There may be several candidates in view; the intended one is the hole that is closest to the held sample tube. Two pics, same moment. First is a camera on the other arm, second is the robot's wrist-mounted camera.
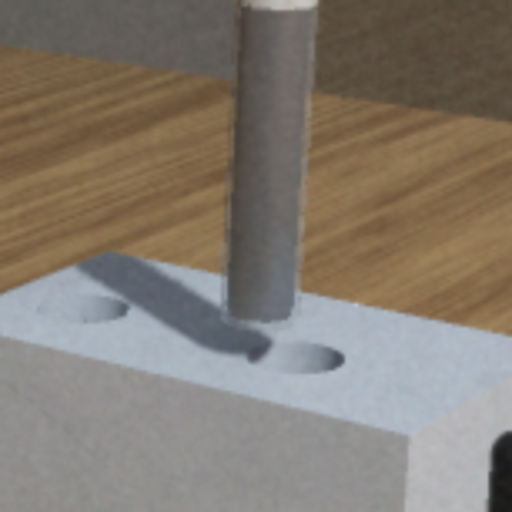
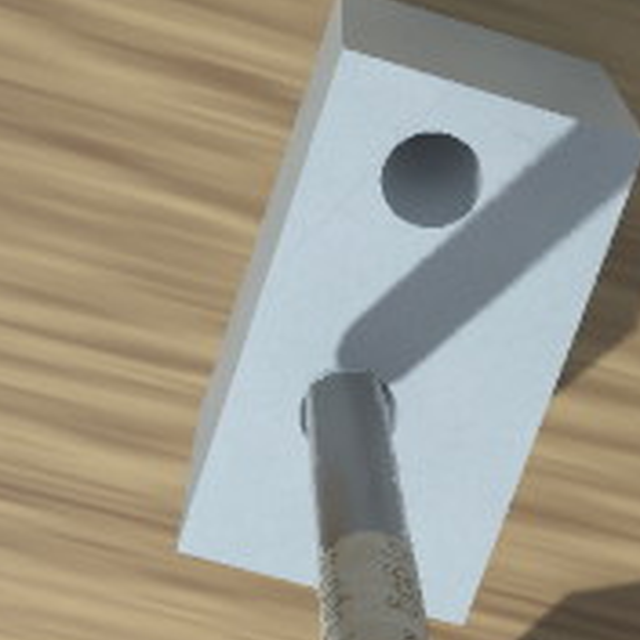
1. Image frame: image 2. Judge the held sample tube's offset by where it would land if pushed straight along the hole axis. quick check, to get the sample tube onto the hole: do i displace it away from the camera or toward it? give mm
away from the camera, 3.9 mm
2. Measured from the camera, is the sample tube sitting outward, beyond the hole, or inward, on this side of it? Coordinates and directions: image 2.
Inward
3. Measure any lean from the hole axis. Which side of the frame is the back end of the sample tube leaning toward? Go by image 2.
Right
